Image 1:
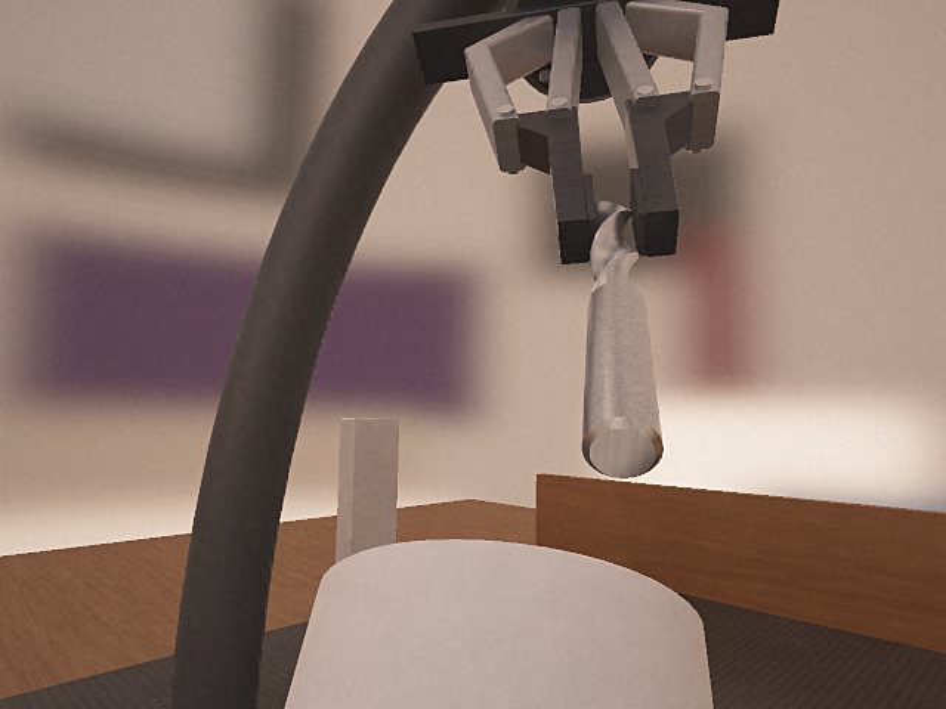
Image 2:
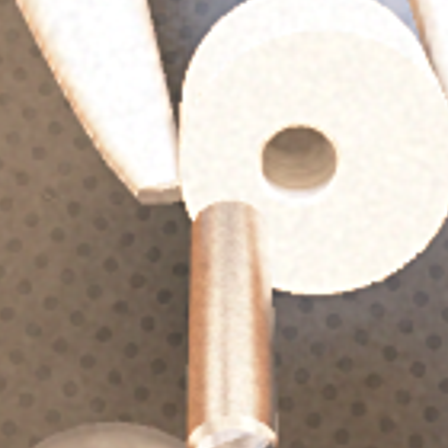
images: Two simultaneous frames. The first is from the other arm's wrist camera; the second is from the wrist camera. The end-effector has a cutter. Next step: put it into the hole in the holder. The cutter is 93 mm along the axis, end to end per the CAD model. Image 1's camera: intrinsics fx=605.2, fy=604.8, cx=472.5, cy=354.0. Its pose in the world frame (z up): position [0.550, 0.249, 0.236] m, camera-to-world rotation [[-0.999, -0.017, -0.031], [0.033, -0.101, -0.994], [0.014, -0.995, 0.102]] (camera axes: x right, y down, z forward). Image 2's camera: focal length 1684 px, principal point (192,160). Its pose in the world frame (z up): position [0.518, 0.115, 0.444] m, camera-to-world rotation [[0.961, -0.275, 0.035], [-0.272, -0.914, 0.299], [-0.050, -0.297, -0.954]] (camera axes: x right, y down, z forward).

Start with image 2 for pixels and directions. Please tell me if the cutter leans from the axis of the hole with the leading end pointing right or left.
right
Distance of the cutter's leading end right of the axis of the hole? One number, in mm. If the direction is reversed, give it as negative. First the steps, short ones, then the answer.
Leading end at (229,226), hole at (299,164)
Gap along the axis ≈ 21.6 mm
Pushed straight in, it lands at (227,174)
Its miss has a component of 71.8 px left
Scale that way ≈ 7.0 px/mm
Offset = 71.8 / 7.0 = 10.3 mm
=> -10.3
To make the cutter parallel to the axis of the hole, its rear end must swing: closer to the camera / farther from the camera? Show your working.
If it were straight, the cutter would be seen about 20° from end-on
It's seen about 37° from end-on
Its rear end leans 37 - 20 = 17° farther from the camera, so its leading end points closer to the camera
=> closer
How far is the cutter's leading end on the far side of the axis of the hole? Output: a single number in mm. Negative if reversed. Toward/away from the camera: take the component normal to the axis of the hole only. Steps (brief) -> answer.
Image 2: leading end at (229,226), hole at (299,164)
Image 1: leading end at (622,454), hole at (532,621)
Let g be the gap along the axis, d the offset away from image 2's camera, and s the offset to the right in image 2
s ≈ -10.2 mm
In image 2 it looks 6.6 mm out along the axis: 0.32 g + 0.95 d + 0.06 s = 6.6
In image 1 it looks 20.7 mm out along the axis: 0.95 g - 0.3 d - 0.02 s = 20.7
Solving: g = 21.7 mm, d = 0.3 mm
=> +0.3
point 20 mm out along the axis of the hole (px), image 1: (540,459)
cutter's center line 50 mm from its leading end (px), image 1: (615,284)
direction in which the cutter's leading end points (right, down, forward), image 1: [-0.18, 0.53, -0.83]
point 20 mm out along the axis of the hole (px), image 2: (306,212)
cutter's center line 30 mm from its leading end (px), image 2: (231,383)
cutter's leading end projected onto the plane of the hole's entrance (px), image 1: (630,631)
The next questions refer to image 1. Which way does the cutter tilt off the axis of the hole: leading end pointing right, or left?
left
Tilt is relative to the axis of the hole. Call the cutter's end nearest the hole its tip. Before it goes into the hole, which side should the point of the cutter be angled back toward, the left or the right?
It should be angled back toward the right.
